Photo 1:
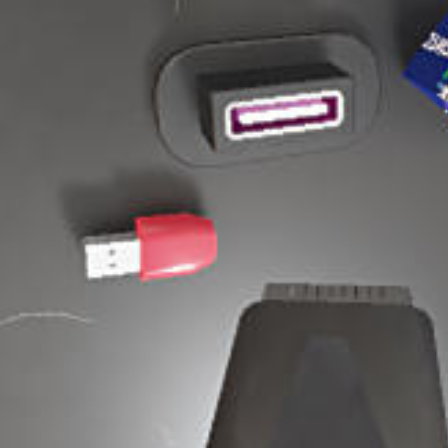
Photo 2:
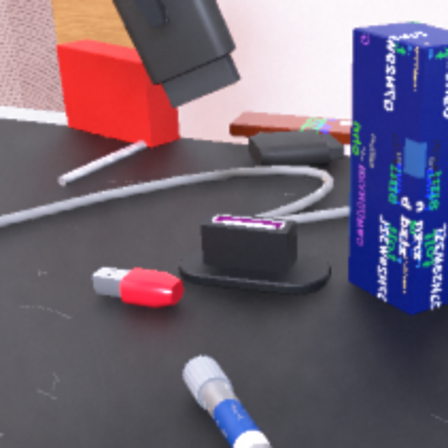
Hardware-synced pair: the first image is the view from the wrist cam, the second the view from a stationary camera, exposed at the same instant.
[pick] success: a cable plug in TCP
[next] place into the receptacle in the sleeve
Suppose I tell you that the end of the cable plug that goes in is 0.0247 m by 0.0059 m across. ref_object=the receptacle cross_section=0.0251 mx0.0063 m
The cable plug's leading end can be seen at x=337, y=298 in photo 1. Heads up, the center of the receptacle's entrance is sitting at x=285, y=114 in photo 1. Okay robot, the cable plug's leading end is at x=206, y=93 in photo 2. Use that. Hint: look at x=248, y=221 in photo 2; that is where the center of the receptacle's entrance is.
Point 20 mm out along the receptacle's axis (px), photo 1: x=316, y=144
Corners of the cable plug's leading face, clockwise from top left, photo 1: x=264, y=281, x=411, y=285, x=409, y=315, x=265, y=310
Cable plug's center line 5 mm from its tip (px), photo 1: x=336, y=316
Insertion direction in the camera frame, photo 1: [-0.36, -0.37, 0.86]
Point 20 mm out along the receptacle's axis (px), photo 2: x=246, y=166
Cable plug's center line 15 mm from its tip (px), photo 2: x=185, y=47
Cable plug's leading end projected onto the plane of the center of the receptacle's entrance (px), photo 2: x=216, y=236
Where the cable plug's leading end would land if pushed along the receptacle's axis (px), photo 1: x=259, y=190
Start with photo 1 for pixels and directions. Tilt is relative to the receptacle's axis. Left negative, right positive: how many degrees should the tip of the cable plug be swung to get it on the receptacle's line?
-24°
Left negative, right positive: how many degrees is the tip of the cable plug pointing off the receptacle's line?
24°
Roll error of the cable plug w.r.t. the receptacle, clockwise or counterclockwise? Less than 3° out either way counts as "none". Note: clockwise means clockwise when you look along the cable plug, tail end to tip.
none
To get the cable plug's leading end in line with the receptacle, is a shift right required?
Yes
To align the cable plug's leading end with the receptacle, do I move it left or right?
Right
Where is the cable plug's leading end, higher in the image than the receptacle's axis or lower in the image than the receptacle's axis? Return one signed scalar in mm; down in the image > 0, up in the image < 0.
17
